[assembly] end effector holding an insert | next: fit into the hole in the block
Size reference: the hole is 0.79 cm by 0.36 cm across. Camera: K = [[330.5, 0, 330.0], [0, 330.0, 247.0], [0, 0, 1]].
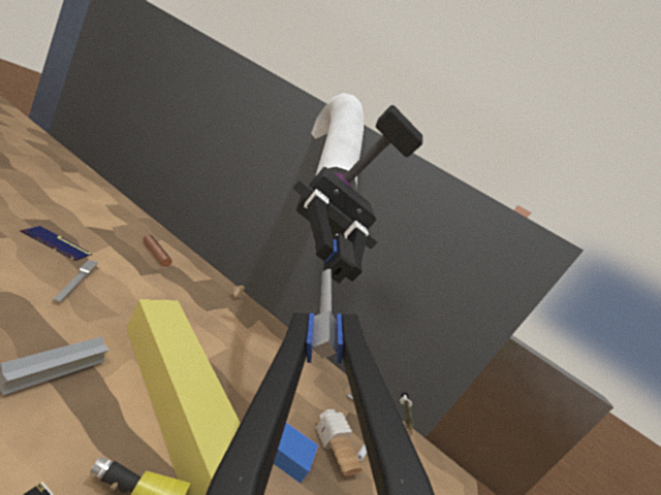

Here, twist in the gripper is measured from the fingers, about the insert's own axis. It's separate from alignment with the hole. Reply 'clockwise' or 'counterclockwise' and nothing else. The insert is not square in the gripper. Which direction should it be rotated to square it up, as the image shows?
clockwise

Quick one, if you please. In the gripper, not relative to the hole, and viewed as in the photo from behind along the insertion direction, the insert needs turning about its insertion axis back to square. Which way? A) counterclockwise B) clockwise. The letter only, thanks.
B

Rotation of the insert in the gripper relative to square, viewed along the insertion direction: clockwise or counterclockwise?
Counterclockwise

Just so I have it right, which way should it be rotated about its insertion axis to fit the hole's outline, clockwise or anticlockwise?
Anticlockwise

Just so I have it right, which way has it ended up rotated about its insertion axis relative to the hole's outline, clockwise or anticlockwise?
Clockwise

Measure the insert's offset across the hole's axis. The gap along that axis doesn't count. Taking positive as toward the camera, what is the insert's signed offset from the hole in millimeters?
+6.3 mm

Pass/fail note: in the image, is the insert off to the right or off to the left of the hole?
Off to the left

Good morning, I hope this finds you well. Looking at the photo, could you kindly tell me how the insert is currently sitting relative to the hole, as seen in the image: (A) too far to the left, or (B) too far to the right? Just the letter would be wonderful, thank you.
A

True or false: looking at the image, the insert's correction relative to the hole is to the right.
True
